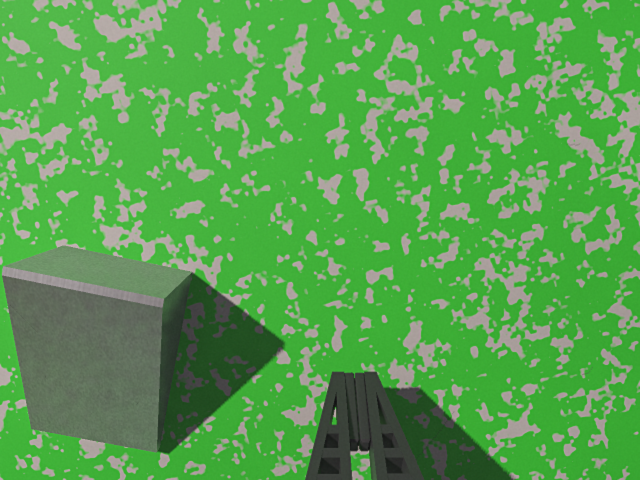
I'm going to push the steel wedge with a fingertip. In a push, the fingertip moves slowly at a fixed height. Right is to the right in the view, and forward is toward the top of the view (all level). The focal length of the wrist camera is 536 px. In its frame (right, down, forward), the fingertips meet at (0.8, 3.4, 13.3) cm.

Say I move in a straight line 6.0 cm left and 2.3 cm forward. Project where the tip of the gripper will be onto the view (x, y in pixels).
(103, 285)

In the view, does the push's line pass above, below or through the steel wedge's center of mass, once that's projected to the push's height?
Above it

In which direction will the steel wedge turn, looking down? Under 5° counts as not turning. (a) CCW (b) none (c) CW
a
